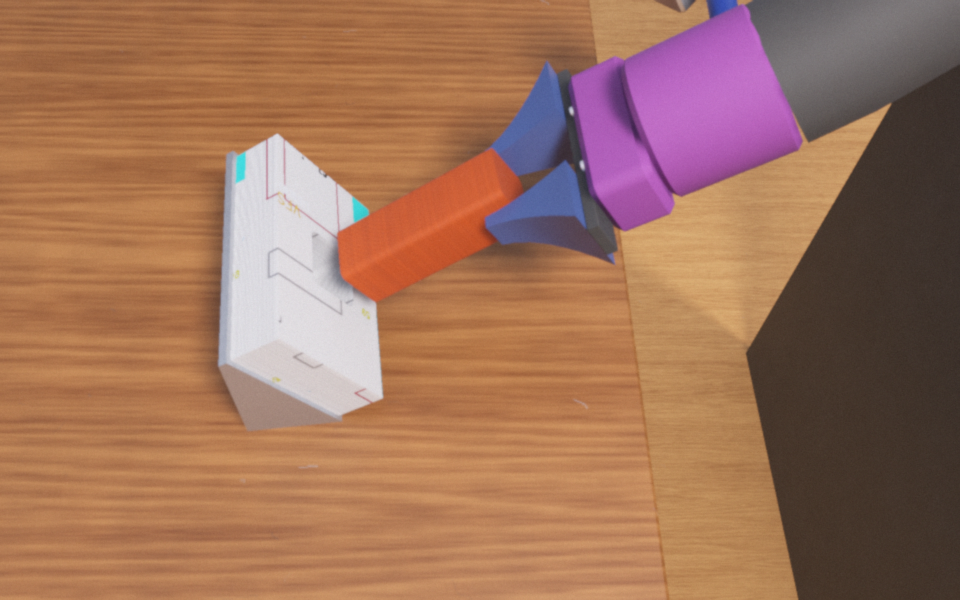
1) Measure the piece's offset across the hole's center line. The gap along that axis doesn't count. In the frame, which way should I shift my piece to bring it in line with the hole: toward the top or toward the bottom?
top
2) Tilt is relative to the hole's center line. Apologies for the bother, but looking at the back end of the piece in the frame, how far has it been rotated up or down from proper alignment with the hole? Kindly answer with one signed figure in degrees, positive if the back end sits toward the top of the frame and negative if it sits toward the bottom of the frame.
+2°
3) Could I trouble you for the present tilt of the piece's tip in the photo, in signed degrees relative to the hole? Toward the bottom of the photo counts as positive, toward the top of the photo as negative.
+2°
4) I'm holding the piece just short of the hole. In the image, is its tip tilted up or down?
Down
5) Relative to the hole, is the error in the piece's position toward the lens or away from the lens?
Away from the lens
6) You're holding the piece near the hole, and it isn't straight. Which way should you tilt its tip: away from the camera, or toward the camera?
away
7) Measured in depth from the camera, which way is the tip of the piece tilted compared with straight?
Toward the camera
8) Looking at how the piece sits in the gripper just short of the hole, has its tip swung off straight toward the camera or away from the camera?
Its tip has swung 2° toward the camera.
